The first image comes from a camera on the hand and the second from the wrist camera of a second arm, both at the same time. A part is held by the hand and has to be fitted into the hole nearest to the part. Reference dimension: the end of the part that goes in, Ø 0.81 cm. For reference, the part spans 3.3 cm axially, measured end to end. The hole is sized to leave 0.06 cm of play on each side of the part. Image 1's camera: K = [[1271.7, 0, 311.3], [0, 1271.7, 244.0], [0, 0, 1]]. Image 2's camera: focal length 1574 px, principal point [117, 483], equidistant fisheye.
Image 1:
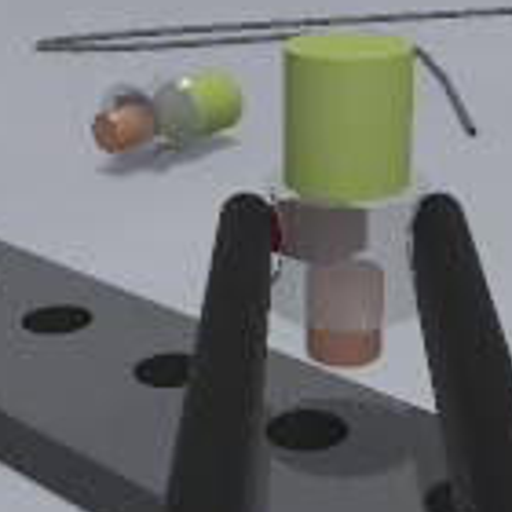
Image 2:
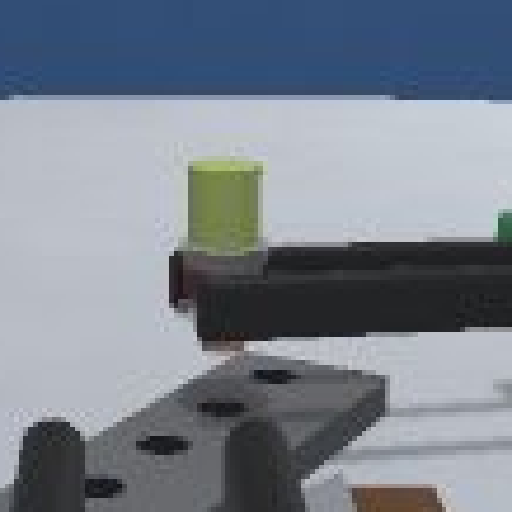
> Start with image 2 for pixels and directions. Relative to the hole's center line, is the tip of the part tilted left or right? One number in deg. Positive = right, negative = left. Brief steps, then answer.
Tip at [223, 347]
30 mm back along its center line: [225, 182]
If it were straight, that would be at [226, 182]
The difference has a component of 0.8 px left
At about 5.72 px/mm, that's 0.8 / 5.72 = 0.1 mm
Its upper end leans asin(0.1 / 30) = 0° that way
Answer: 0
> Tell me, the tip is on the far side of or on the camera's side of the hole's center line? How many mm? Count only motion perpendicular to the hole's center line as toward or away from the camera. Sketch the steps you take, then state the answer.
Image 2: tip at [223, 347], hole at [222, 408]
Image 1: tip at [343, 352], hole at [306, 429]
Let g be the gap along the axis, d the offset away from image 2's camera, and s the offset to the right in image 2
s ≈ -0.1 mm
In image 2 it looks 10.8 mm out along the axis: 0.95 g + 0.32 d = 10.8
In image 1 it looks 4.0 mm across the axis (right is positive): 0.96 d - 0.26 s = 4.0
Solving: g = 10.0 mm, d = 4.1 mm
Answer: far side, 4.1 mm
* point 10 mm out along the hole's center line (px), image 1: [306, 348]
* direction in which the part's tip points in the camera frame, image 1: [0.00, 0.93, 0.36]
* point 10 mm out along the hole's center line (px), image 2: [223, 354]
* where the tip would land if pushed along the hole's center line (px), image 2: [222, 400]
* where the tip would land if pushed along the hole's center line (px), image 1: [343, 434]
